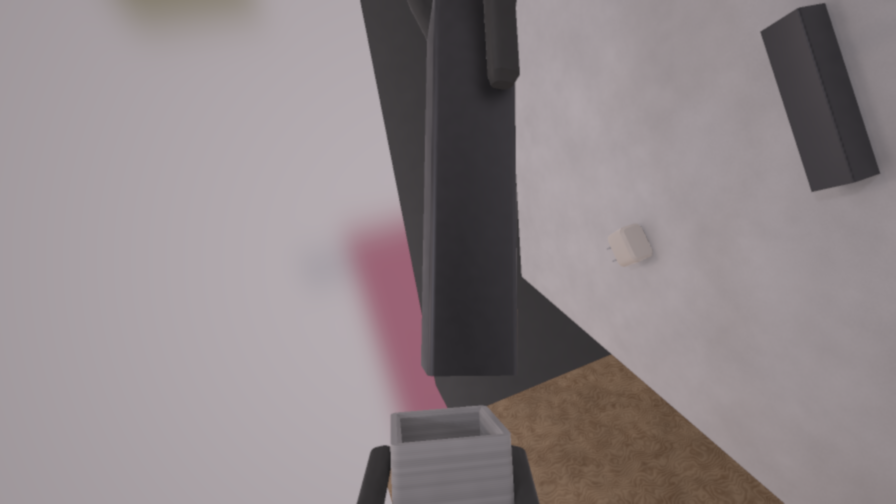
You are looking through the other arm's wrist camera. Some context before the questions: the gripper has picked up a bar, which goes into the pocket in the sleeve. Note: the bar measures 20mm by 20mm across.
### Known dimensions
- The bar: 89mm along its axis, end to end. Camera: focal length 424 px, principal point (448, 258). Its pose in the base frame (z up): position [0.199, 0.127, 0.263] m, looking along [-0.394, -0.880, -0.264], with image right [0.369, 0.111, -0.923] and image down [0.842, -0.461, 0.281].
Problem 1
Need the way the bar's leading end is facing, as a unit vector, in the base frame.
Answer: [0.88, -0.35, 0.32]

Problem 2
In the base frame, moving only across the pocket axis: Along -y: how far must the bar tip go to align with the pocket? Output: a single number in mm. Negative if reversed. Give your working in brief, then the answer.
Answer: Move right ≈ -5.5 mm, along [0.33, 0.13, -0.93]
Move to the far side ≈ -0.6 mm, along [-0.32, -0.92, -0.24]
y: -5.5 × 0.13 + -0.6 × -0.92 = -0.2 mm
Answer: +0.2

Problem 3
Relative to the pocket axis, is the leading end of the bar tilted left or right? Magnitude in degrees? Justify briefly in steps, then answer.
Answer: Leading end at (465, 369)
50 mm back along its center line: (467, 165)
If it were straight, that would be at (456, 163)
The difference has a component of 11.2 px right
At about 4.01 px/mm, that's 11.2 / 4.01 = 2.8 mm
Its rear end leans asin(2.8 / 50) = 3° that way, so its leading end points left
Answer: Left, 3 degrees

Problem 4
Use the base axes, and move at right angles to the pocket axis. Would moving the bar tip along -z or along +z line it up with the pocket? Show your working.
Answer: Move right ≈ -5.5 mm, along [0.33, 0.13, -0.93]
Move to the far side ≈ -0.6 mm, along [-0.32, -0.92, -0.24]
z: -5.5 × -0.93 + -0.6 × -0.24 = 5.3 mm
Answer: +z

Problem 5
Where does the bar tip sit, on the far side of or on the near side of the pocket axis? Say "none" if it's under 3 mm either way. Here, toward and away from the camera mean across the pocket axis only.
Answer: none

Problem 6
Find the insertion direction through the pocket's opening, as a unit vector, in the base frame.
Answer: [0.89, -0.38, 0.26]

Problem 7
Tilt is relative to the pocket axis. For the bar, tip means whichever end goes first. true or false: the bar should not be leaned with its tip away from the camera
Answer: false

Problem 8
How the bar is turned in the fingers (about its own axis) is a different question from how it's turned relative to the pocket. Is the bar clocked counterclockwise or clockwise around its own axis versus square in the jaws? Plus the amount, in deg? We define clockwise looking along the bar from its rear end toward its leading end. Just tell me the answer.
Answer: Clockwise, 17 degrees
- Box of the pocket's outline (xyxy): [399, 408, 498, 441]
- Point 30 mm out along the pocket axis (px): (439, 293)
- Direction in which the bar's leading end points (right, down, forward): [-0.01, 0.99, -0.12]
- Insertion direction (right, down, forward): [0.04, 1.00, -0.09]

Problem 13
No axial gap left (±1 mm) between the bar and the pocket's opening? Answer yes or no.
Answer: No
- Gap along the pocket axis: 11.9 mm
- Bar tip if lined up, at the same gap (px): (442, 370)
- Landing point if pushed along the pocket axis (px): (468, 421)
